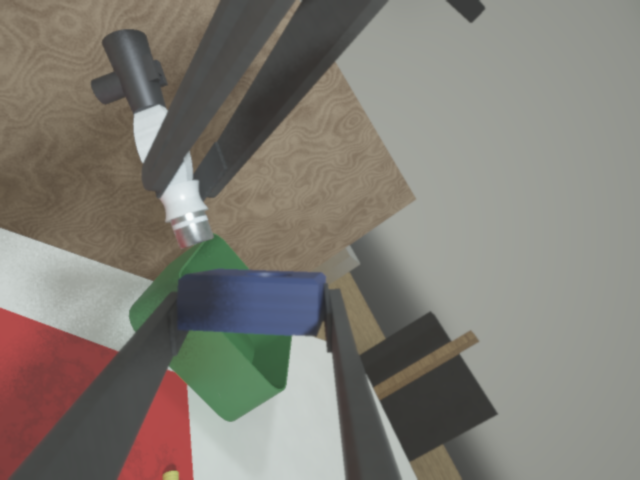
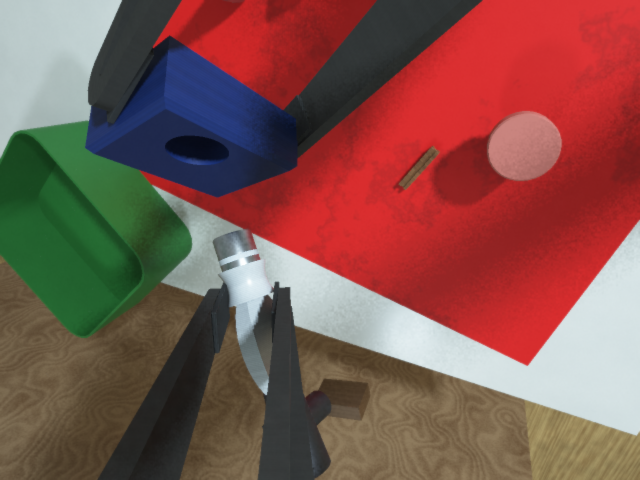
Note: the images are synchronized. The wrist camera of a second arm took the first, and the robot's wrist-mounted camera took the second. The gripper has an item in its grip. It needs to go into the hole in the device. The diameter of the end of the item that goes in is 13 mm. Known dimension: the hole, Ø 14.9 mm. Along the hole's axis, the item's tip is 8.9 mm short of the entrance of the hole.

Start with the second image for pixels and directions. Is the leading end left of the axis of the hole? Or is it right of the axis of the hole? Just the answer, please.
right
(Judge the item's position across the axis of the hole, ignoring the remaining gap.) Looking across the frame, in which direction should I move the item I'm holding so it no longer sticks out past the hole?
To the left.
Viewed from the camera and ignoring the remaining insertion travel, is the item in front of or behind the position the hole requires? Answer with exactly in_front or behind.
behind
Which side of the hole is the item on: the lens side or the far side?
the far side
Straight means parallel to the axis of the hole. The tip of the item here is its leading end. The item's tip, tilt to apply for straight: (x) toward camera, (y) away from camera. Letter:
y
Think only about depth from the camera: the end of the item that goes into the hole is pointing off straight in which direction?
Toward the camera
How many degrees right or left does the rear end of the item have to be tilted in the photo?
20° left.
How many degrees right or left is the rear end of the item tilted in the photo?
20° right.
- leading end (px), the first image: (197, 243)
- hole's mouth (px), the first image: (268, 274)
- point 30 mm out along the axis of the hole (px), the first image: (271, 178)
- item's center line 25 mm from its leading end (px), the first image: (174, 180)
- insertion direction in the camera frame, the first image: [-0.03, 1.00, -0.03]
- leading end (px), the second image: (231, 234)
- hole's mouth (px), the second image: (197, 151)
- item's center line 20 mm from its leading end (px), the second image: (250, 292)
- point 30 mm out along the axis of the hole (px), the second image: (189, 273)
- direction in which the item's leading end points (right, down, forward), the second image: [-0.32, -0.94, 0.07]
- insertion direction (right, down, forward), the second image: [-0.03, -0.96, 0.29]
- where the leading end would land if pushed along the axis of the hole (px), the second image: (232, 209)
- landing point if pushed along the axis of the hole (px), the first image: (196, 266)
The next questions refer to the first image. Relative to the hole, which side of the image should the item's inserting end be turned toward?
Left
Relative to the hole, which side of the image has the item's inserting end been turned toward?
Right
